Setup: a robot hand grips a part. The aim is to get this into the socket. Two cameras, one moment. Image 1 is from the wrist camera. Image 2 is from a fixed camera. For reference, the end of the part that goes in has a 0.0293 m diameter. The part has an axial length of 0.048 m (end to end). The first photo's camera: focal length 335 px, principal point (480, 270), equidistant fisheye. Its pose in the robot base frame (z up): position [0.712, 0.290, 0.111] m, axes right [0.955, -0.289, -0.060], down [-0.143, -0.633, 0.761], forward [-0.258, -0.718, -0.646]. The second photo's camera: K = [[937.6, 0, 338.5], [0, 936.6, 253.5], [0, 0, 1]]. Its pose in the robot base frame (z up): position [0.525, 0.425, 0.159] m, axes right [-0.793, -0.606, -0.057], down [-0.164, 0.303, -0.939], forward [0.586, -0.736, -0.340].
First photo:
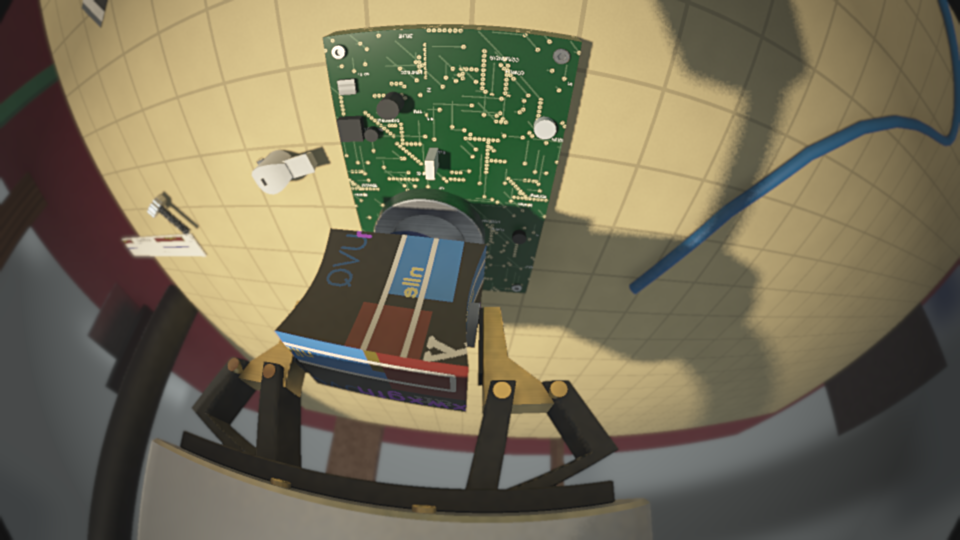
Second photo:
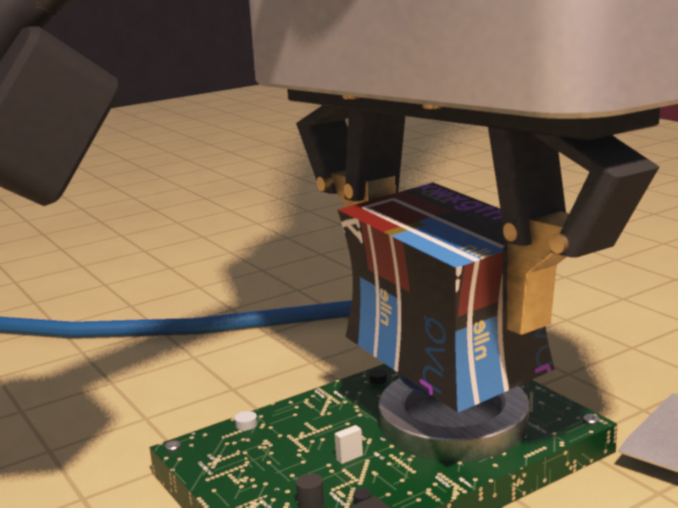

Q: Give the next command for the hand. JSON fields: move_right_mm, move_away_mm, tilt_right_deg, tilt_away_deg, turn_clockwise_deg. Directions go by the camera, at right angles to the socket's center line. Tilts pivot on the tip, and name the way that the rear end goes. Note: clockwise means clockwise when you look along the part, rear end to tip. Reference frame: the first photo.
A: {"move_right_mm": 4.2, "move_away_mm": 4.2, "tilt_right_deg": 3, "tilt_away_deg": 1, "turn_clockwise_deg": 0}
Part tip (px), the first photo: (413, 258)
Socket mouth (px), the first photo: (427, 244)
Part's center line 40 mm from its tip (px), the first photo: (382, 354)
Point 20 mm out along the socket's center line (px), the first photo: (419, 283)
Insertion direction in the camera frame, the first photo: [0.06, -0.76, 0.65]
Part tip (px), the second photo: (445, 371)
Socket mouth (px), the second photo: (453, 400)
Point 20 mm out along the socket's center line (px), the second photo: (452, 341)
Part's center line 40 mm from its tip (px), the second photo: (443, 247)
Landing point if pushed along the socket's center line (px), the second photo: (446, 409)
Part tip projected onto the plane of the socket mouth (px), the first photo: (419, 235)
